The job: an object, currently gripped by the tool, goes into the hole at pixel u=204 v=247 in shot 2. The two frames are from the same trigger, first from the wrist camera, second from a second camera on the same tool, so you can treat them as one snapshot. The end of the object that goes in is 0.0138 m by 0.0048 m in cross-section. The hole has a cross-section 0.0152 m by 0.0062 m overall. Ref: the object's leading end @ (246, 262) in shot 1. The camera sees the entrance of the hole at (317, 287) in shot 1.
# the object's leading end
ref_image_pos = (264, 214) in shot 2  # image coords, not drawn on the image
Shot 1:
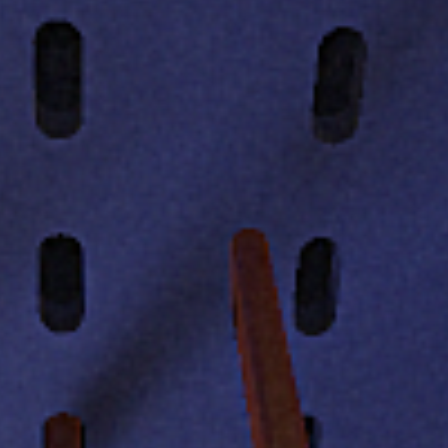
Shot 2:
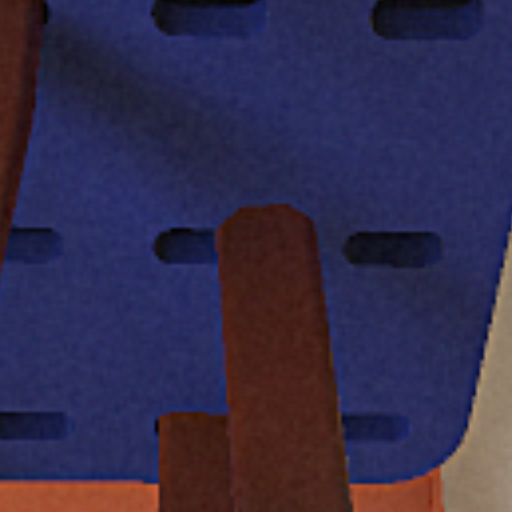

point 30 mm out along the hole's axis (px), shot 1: (345, 412)
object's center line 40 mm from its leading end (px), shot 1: (277, 435)
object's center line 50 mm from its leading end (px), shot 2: (289, 468)
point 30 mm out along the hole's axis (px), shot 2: (207, 383)
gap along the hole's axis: 0.008 m
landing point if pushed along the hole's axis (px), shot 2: (262, 181)
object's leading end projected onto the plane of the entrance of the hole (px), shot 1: (241, 233)
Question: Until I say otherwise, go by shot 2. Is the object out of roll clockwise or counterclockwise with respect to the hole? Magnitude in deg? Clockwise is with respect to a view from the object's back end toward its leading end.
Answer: counterclockwise, 4°
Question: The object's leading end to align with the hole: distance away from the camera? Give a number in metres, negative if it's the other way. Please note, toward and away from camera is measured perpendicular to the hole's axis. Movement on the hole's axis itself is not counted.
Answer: 0.010
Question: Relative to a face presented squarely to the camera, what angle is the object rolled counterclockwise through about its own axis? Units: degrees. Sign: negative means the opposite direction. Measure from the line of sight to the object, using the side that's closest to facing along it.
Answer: -4
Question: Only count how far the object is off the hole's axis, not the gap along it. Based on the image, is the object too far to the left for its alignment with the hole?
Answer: No
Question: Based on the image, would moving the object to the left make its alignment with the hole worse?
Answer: No
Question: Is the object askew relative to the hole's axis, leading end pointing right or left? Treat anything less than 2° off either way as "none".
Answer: none
